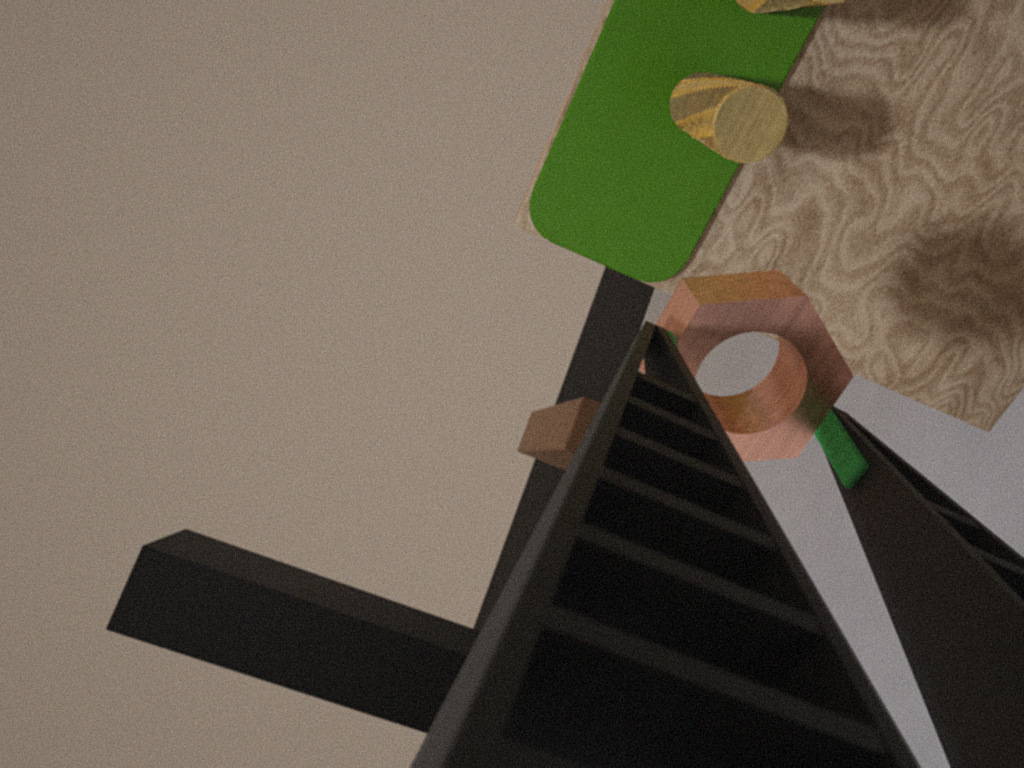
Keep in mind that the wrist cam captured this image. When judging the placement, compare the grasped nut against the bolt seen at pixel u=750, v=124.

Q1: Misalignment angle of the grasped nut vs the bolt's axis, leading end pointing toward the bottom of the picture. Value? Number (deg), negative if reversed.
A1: 0
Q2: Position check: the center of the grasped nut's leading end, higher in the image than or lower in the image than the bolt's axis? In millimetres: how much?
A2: 29.7 mm lower
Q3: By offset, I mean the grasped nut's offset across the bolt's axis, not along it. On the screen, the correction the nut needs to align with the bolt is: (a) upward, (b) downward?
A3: (a) upward
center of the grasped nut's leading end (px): (728, 350)
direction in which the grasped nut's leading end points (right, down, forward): [0.01, -0.41, 0.91]
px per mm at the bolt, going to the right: 4.9
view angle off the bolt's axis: 16°
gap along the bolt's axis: 49.8 mm
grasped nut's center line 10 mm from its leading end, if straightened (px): (743, 375)
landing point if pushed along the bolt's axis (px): (676, 266)
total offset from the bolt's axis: 32.2 mm
